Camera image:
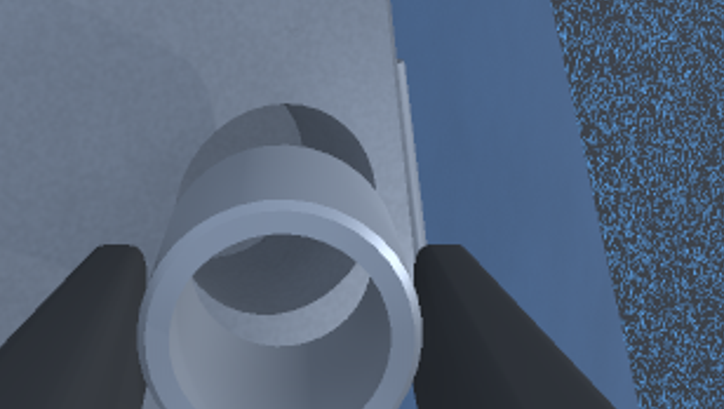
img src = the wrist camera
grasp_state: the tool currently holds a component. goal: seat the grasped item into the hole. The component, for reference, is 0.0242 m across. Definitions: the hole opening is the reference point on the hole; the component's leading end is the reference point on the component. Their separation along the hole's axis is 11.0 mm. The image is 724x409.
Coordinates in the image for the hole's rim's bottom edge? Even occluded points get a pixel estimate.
(280, 313)

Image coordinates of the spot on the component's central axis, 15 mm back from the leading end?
(280, 317)

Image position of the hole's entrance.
(279, 210)

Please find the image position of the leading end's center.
(280, 259)

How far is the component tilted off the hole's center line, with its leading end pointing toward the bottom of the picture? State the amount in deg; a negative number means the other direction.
-1.4

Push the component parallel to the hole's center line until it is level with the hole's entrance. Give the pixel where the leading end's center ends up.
(245, 231)

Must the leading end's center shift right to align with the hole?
Yes

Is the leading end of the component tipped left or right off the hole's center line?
Right

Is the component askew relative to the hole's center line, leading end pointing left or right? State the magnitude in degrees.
Right, 21.1°

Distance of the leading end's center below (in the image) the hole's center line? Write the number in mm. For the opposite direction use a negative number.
2.0

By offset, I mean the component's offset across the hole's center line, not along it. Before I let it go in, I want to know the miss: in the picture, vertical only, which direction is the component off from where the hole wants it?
Down

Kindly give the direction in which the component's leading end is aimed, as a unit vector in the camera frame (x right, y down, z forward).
[-0.05, -0.15, 0.99]

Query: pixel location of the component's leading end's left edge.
(162, 260)
